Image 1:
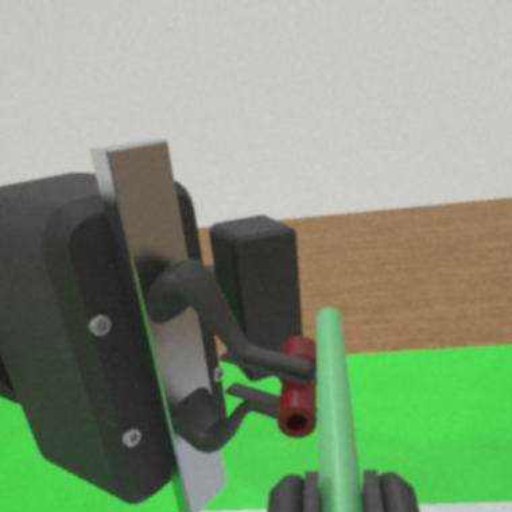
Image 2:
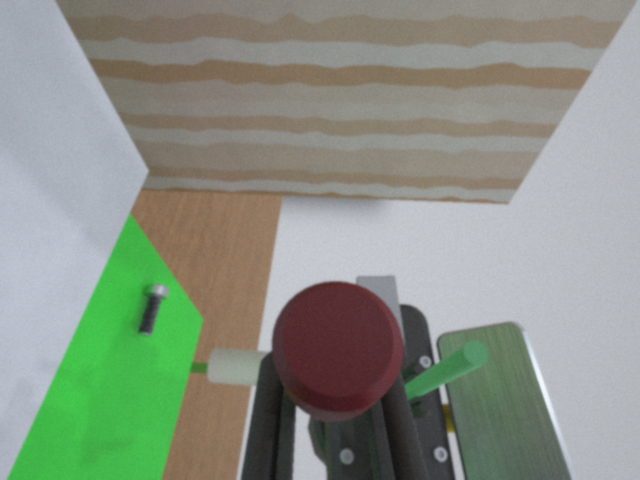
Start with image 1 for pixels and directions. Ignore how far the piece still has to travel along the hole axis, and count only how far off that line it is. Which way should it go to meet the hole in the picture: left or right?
Left
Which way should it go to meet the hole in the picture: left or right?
Left
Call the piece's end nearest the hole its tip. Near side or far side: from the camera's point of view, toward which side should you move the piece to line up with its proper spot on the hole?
Far side
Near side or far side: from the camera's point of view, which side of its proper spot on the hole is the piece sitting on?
Near side
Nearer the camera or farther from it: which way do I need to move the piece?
Farther from it.
